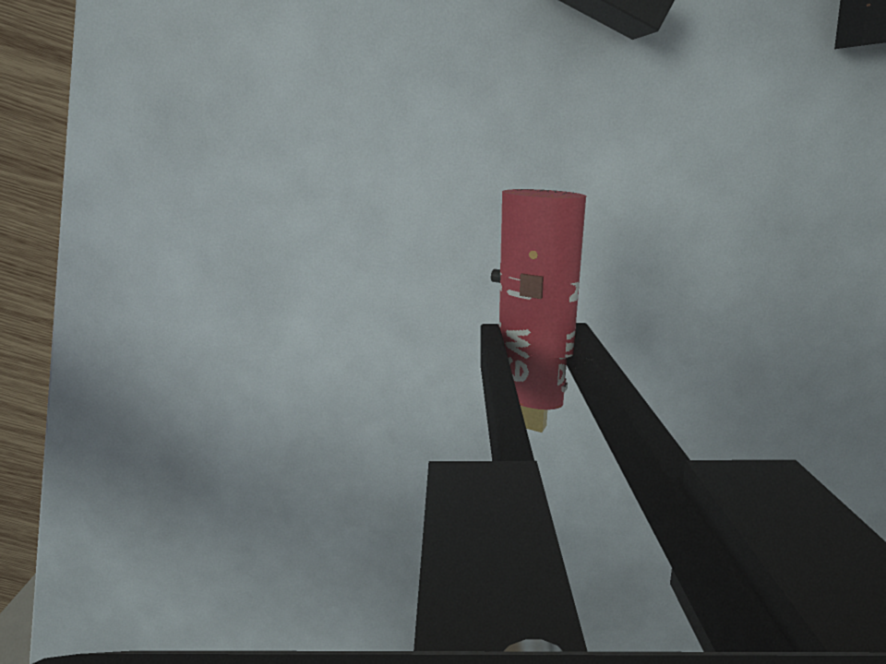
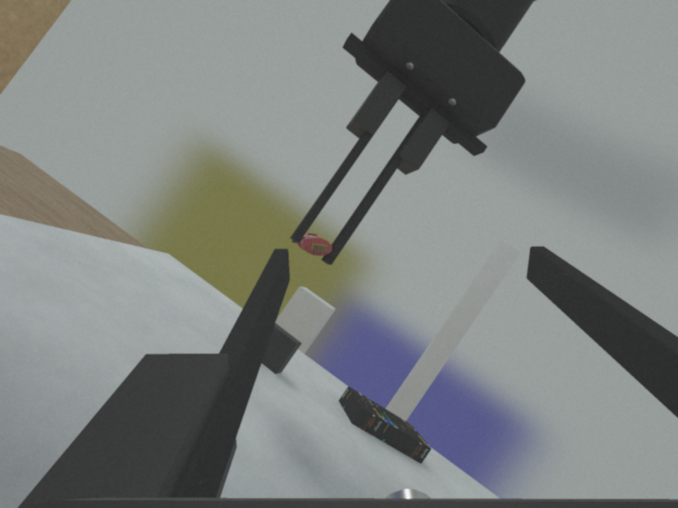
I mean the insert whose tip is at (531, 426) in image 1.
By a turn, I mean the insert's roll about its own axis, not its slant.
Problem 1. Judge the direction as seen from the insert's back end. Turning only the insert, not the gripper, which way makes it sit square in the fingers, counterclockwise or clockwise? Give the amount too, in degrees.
Counterclockwise, 27°
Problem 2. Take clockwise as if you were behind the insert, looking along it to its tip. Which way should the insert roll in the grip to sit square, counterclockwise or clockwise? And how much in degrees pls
Counterclockwise, 27°
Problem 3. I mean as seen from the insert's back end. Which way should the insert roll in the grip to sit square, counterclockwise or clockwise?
Counterclockwise
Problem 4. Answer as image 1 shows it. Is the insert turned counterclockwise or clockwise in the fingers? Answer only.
Clockwise
